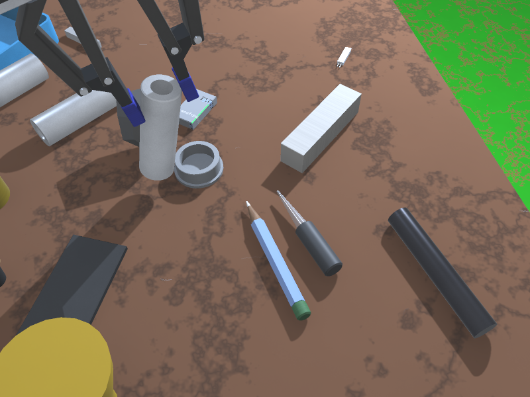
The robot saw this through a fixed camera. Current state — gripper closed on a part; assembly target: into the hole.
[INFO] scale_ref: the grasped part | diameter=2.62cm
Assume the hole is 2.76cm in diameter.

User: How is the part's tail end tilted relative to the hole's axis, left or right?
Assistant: right
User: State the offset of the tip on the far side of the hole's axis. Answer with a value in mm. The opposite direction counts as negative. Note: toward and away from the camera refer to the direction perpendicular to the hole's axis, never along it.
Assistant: -5.9
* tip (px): (156, 167)
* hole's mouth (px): (196, 157)
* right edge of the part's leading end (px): (173, 165)
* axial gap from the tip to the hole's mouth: 5.6 mm
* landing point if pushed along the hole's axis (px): (158, 171)
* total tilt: 13°
